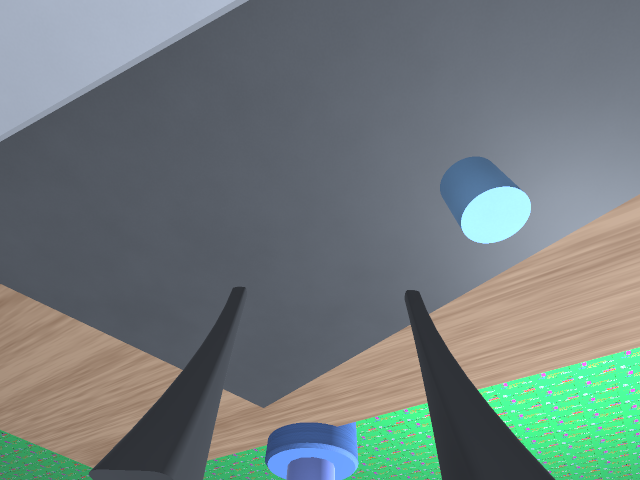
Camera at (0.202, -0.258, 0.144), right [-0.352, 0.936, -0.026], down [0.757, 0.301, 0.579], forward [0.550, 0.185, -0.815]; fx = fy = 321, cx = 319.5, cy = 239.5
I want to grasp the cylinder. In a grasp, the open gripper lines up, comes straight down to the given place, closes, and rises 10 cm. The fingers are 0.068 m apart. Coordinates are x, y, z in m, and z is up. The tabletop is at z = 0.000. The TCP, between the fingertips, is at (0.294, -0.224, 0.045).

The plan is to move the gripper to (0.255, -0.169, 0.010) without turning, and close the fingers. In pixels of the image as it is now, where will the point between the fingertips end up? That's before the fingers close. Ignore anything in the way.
(463, 217)

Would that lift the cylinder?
No
